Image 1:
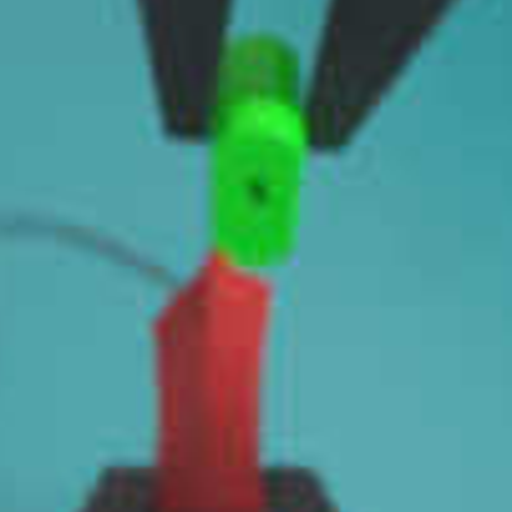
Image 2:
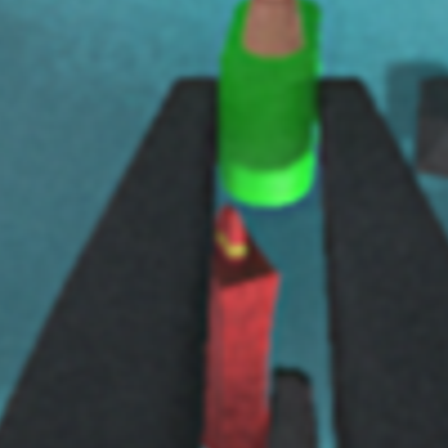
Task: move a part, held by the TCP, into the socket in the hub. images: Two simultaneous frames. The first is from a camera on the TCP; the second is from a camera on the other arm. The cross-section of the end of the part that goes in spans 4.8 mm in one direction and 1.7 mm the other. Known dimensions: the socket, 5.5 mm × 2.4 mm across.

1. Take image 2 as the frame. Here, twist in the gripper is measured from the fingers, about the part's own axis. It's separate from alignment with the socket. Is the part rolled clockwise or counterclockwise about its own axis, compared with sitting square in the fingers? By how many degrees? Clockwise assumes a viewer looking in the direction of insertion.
Hard to tell from this view: probably between 63 deg clockwise and 20 deg clockwise. A closer look or another angle would help.
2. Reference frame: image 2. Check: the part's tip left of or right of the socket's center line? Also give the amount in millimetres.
left, 5.3 mm
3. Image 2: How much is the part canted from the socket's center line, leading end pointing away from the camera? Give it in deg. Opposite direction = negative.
0
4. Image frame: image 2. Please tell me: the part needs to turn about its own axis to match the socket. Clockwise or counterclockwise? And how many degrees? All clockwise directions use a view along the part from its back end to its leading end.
Can't tell exactly from this view: somewhere between 15 deg counterclockwise and 57 deg counterclockwise. I'd look again from closer, or from another side.
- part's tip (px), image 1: [211, 253]
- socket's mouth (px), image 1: [257, 193]
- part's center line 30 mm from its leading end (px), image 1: [205, 474]
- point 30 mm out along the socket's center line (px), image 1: [258, 400]
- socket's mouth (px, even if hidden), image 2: [271, 156]
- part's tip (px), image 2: [230, 208]
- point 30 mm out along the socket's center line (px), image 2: [268, 335]
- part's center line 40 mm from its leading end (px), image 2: [230, 422]
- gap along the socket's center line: 9.0 mm
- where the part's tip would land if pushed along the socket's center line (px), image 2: [229, 150]
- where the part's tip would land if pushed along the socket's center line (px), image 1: [213, 196]
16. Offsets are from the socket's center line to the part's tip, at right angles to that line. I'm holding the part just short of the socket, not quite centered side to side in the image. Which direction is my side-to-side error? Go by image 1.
Leftward.
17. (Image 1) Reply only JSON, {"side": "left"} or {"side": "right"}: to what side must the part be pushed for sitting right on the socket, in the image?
{"side": "right"}
